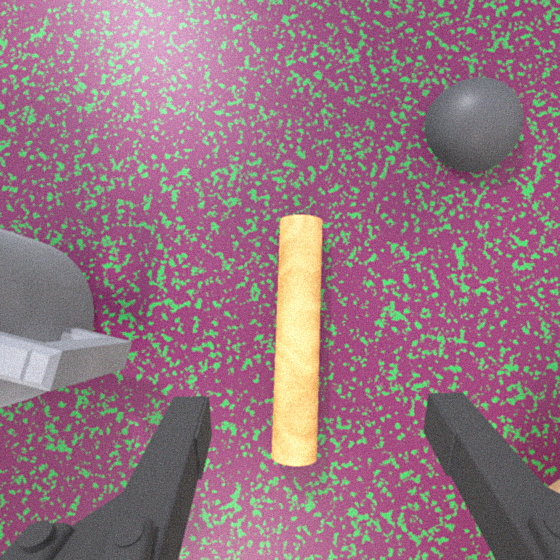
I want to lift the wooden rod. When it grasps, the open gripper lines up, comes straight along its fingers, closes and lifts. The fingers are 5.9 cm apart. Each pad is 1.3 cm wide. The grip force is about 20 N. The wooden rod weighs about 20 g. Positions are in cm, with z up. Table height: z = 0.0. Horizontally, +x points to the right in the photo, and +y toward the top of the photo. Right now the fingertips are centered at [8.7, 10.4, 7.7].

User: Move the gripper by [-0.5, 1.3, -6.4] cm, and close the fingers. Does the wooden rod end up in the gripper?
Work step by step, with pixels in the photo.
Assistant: Open fingertips: [226, 350] and [357, 348]
Their height above the table: 1.3 cm
Way in: clear.
The fingers overlap it by 1.0 cm from their tips.
Width at the pads: 1.9 cm
Once gripped, the pads press on it about 5° from head-on.
Weight: about 20 g
Center of mass: [297, 335]
The pads can hold that.
Answer: Yes

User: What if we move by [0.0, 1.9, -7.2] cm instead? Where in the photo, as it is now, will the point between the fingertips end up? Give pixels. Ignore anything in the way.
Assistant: [302, 334]

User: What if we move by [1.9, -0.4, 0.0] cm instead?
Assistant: [388, 430]

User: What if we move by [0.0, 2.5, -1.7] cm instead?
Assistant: [312, 321]

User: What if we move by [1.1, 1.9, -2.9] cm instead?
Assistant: [340, 338]
